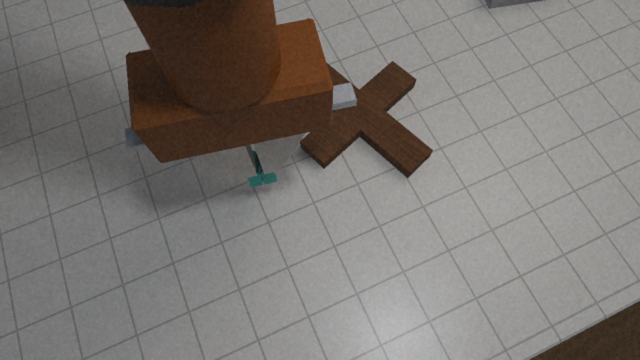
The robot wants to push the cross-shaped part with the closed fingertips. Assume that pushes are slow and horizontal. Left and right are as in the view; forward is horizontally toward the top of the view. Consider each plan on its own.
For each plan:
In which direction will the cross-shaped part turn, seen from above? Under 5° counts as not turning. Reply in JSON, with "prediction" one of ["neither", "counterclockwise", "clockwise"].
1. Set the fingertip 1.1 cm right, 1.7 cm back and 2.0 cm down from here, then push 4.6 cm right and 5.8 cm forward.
{"prediction": "neither"}
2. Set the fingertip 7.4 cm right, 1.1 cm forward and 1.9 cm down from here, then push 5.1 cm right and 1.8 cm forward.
{"prediction": "counterclockwise"}
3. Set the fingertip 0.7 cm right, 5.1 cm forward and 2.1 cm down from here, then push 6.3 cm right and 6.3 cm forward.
{"prediction": "clockwise"}
